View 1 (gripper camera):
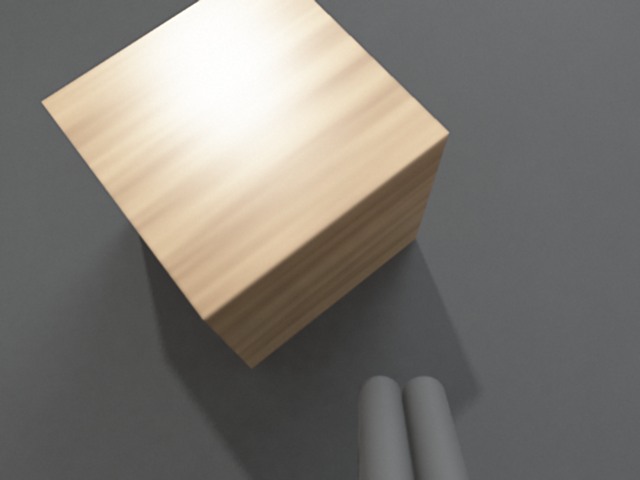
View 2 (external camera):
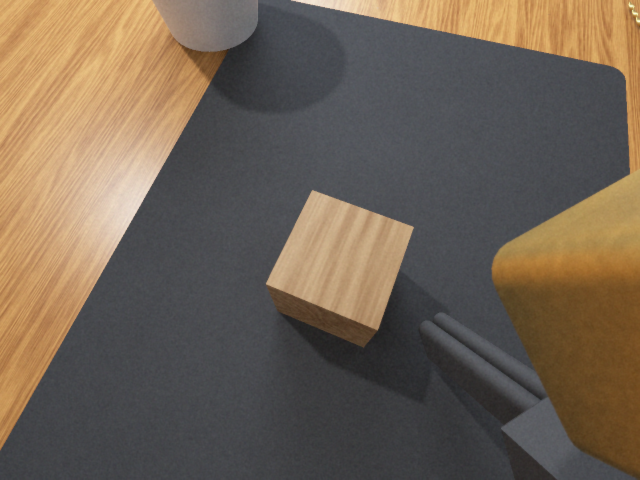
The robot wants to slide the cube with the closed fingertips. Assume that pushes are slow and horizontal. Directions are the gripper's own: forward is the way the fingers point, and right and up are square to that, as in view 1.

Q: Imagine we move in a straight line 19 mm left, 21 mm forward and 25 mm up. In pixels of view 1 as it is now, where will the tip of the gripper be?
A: [299, 250]

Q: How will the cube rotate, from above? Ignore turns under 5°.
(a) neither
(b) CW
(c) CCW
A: a
